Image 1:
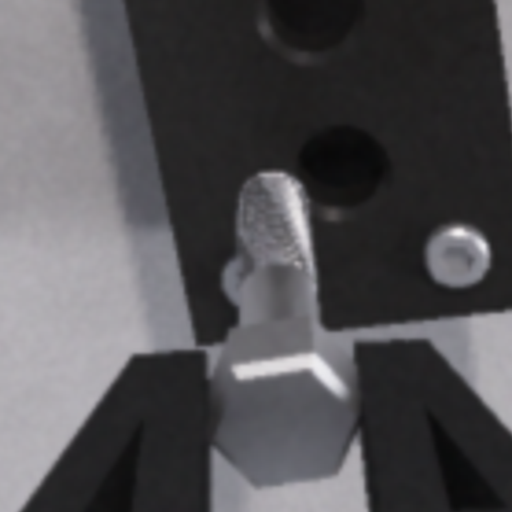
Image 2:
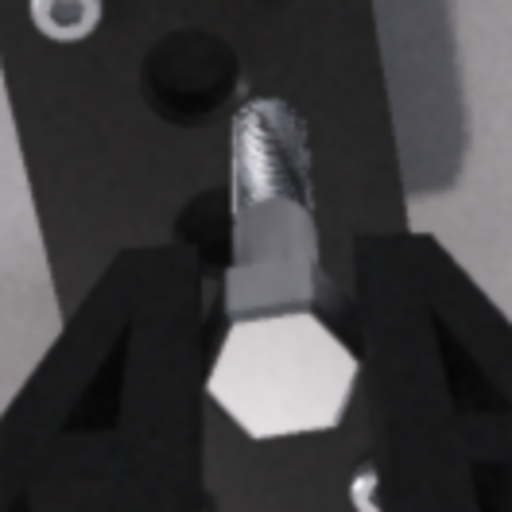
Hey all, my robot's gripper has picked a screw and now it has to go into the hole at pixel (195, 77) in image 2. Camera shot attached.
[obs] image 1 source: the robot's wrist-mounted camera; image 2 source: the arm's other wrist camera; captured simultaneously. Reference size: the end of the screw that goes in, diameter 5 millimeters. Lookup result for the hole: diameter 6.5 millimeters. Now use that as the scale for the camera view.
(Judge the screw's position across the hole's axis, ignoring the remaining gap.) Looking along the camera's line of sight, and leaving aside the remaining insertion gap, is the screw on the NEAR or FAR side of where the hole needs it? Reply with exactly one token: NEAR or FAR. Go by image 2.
FAR
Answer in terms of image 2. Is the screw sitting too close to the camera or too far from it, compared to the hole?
Too far
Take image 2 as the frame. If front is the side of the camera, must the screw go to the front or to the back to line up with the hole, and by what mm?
To the front, 2 mm.
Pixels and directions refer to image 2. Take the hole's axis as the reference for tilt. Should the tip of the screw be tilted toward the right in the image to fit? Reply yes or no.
no
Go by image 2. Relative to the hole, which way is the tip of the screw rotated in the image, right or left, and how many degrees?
Right, 5 degrees
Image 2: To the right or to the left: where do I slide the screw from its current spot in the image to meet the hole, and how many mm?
To the left, 4 mm
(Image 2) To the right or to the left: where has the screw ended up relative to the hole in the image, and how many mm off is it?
To the right, 4 mm
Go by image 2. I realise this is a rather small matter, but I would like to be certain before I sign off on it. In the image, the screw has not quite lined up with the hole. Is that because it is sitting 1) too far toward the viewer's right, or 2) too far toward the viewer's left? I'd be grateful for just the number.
1
